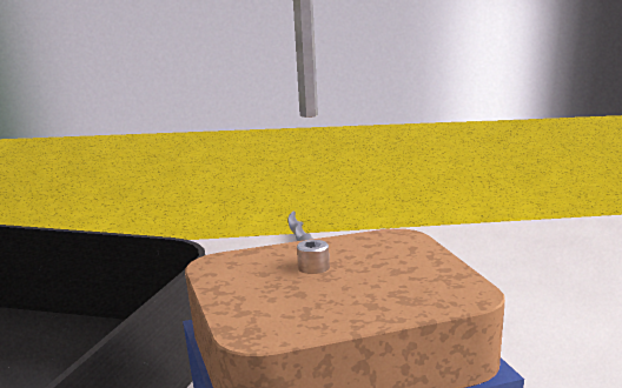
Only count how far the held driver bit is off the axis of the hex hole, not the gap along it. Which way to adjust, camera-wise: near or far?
Near.

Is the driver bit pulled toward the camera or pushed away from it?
pushed

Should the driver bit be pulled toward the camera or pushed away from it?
pulled

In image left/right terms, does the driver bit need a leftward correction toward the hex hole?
Yes

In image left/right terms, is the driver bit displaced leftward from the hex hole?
No

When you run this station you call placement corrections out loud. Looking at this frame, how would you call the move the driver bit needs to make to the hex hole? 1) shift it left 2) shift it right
1
